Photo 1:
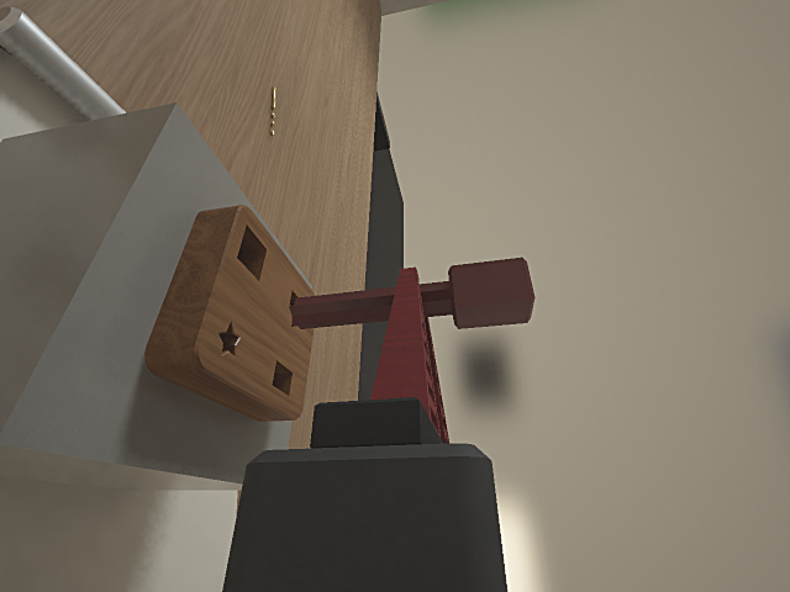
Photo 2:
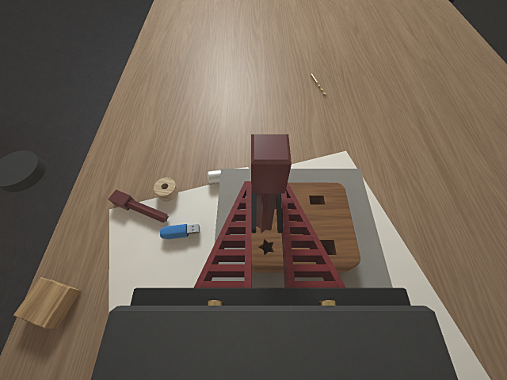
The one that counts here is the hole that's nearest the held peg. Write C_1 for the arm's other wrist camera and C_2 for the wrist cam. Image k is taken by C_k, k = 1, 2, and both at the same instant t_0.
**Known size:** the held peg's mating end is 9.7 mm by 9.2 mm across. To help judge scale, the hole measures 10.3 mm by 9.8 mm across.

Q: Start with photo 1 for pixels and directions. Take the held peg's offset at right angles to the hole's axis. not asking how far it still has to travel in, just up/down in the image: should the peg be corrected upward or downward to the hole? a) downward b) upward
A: a
